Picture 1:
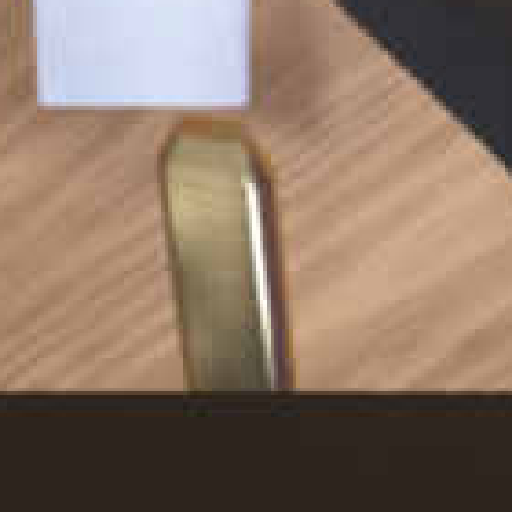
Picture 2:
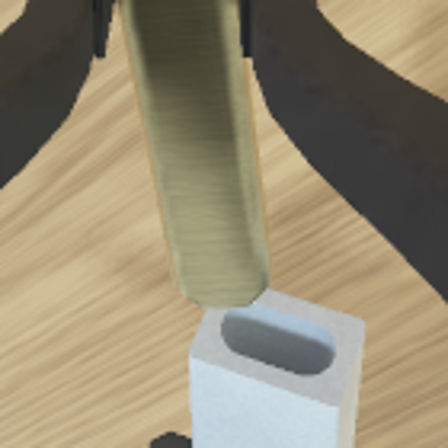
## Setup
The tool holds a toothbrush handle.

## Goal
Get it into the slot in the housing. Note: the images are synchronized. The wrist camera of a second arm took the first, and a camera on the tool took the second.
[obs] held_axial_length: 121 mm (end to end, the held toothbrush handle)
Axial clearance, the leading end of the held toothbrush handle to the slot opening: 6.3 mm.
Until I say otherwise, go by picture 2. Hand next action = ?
Swing the toothbrush handle's rear end 5° right, pivoting on its leading end. Turn it 22° clockwise, as seen from its rear end. Shift the toothbrush handle 5.9 mm right and 1.1 mm to the near side. Then slide it straight in.
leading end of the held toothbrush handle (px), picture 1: (211, 128)
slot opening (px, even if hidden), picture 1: (144, 64)
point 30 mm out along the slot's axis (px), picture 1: (148, 322)
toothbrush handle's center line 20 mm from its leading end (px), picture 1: (231, 300)
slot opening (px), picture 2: (278, 338)
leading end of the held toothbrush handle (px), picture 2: (227, 297)
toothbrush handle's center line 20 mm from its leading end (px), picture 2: (208, 183)
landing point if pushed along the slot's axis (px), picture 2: (227, 328)
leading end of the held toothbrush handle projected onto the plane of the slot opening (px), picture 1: (211, 70)
